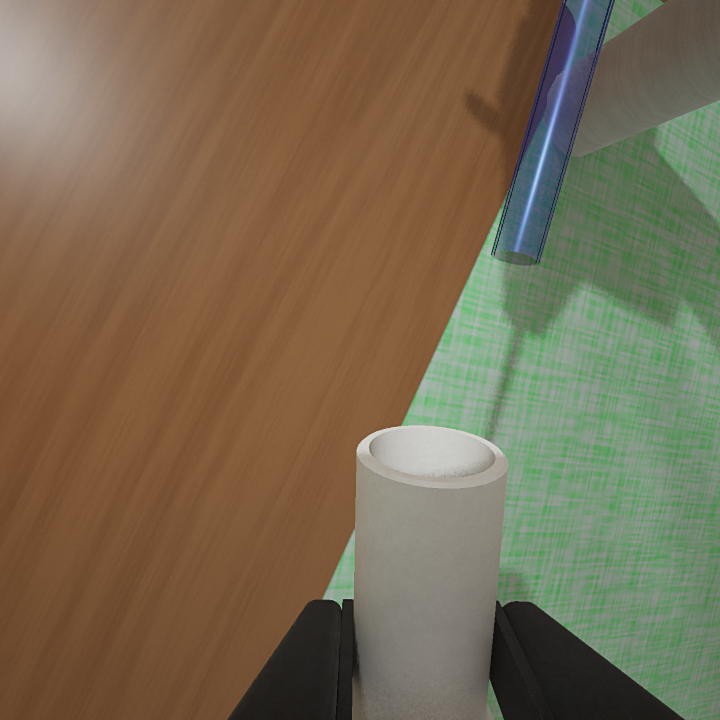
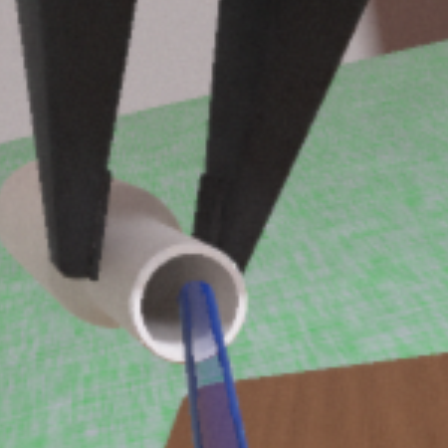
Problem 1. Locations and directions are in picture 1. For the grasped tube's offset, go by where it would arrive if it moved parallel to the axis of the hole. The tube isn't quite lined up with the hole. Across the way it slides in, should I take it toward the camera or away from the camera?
away
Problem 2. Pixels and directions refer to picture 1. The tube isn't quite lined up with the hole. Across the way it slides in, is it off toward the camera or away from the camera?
toward
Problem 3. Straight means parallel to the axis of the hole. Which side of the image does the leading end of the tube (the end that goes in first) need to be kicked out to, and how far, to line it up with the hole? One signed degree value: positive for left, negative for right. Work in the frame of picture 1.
-11.4°
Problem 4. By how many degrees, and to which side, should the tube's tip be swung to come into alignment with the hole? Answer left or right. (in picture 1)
11.4 degrees, right
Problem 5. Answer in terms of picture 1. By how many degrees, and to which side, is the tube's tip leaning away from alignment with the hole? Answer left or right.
11.4 degrees, left
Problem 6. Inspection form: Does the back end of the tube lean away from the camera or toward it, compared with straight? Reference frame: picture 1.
The back end leans 10.7° away from the camera.
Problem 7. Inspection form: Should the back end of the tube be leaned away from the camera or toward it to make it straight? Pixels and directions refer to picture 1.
The back end should be leaned 10.7° toward the camera.
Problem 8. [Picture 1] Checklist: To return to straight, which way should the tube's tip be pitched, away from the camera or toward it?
The tip should be pitched 10.7° away from the camera.
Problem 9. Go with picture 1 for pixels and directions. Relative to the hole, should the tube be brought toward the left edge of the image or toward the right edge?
It should be brought toward the left edge.
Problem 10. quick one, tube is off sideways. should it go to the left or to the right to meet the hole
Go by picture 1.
to the left
